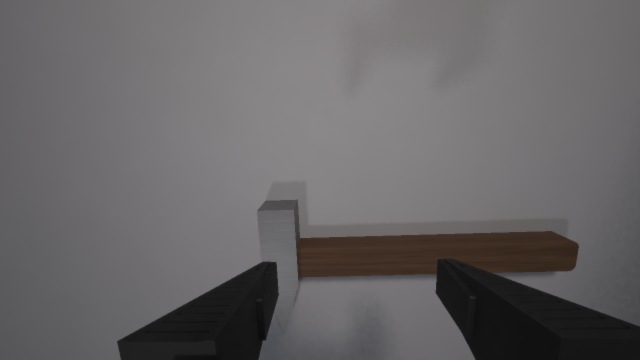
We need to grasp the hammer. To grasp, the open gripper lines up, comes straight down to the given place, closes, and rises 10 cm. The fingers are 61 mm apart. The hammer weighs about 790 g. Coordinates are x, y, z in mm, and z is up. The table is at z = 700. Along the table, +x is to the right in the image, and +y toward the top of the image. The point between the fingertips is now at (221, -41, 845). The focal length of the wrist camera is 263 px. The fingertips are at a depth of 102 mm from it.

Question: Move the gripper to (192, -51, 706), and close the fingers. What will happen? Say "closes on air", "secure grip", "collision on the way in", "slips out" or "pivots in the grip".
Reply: collision on the way in

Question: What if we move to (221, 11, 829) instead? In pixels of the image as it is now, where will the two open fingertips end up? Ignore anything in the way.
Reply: (281, 141) and (430, 136)

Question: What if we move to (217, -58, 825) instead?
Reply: (277, 286) and (405, 284)

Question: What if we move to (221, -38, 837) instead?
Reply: (281, 260) and (428, 258)
